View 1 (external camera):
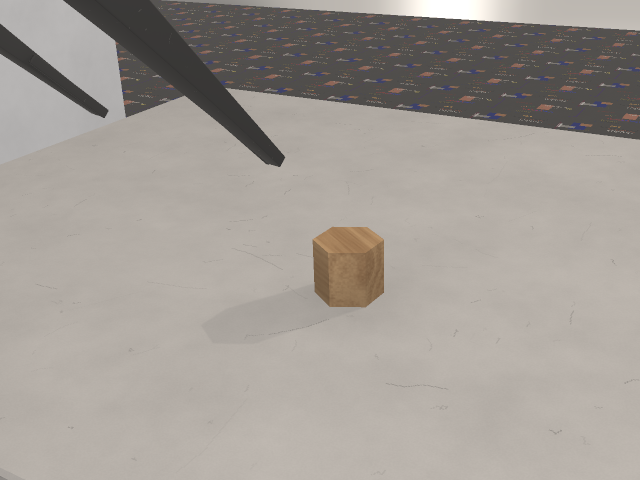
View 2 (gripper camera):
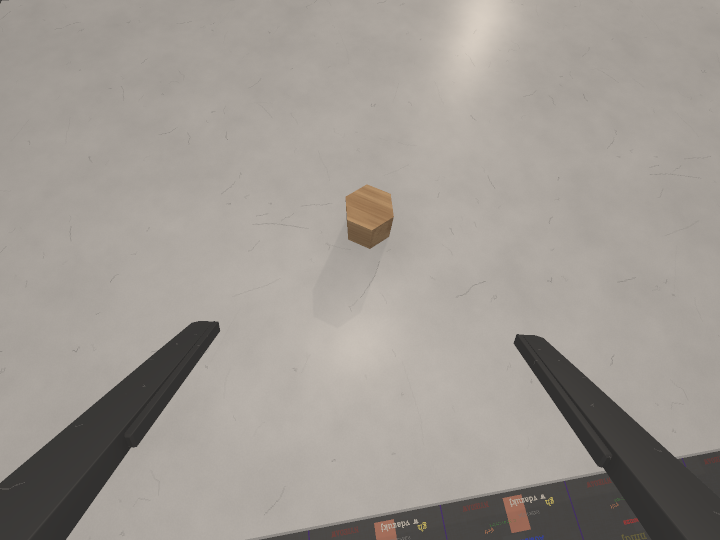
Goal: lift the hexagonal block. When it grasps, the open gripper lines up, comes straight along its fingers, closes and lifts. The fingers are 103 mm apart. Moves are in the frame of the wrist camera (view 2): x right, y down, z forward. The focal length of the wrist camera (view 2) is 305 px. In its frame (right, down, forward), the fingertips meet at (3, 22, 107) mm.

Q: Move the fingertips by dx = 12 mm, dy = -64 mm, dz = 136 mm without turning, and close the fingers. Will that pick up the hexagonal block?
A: Yes

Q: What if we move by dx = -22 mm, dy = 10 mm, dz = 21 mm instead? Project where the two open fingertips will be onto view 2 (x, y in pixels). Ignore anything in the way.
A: (190, 340) and (437, 350)
